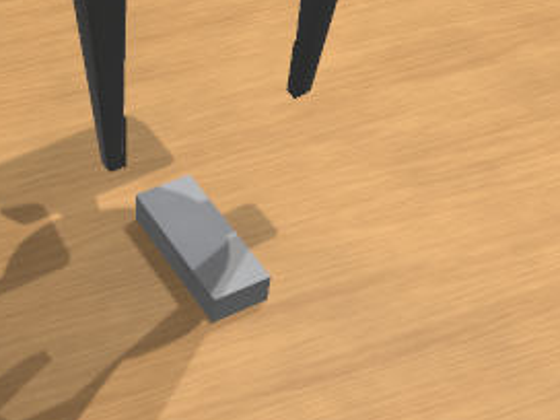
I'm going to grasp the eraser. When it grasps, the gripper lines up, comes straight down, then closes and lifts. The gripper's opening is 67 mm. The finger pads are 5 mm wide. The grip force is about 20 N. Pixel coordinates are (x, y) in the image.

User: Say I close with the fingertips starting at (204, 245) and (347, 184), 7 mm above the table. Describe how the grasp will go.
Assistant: A finger hits the eraser on the way in.
